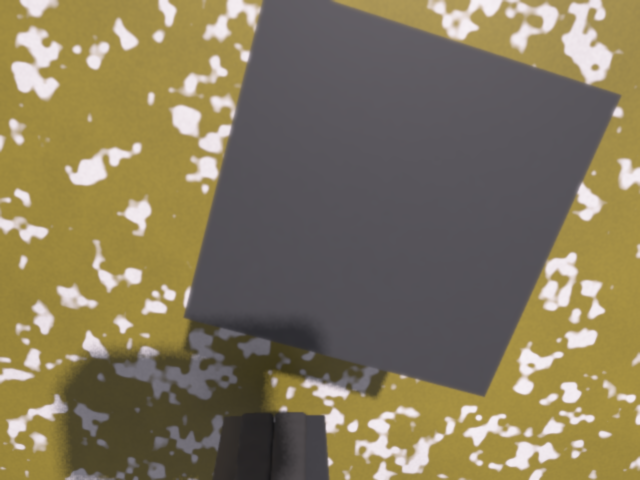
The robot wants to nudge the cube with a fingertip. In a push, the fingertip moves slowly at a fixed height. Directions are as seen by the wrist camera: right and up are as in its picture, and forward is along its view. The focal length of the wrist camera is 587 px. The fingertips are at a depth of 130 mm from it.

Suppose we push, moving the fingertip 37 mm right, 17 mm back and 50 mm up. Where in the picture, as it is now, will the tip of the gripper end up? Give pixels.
[463, 215]

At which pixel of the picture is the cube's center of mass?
[373, 175]

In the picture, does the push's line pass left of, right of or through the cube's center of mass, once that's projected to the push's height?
Right of it

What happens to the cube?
It slides, and turns counterclockwise by about 40° (seen from above).
